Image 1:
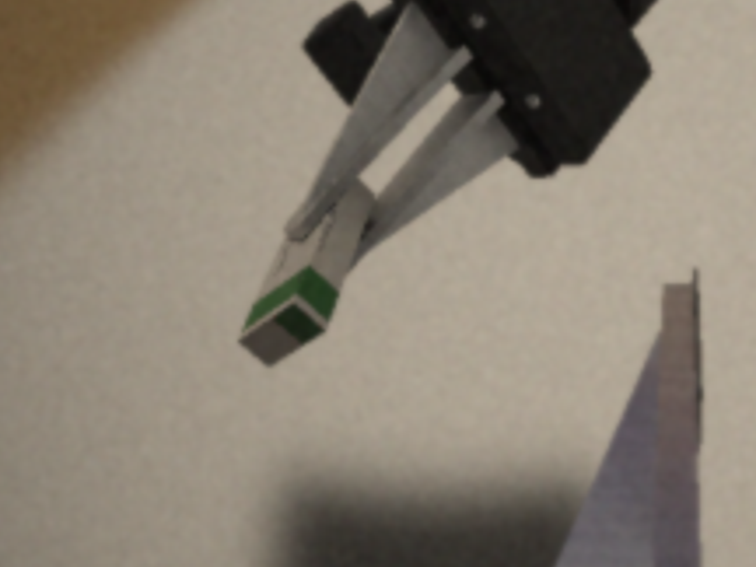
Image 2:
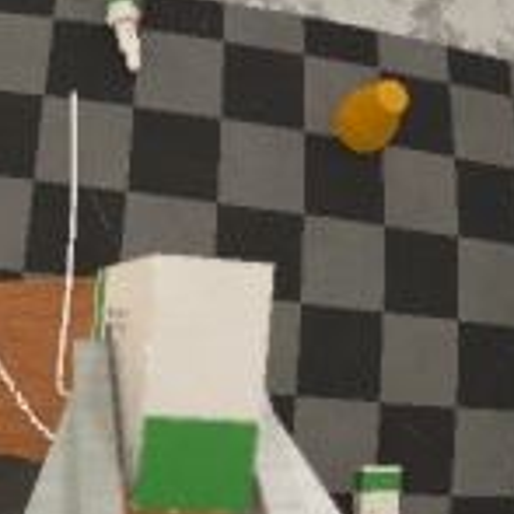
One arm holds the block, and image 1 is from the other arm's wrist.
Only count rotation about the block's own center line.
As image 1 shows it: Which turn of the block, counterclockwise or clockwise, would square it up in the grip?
clockwise
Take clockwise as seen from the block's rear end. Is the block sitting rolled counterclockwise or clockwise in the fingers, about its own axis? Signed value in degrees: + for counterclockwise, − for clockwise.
-4.8
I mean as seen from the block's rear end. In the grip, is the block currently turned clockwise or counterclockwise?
clockwise
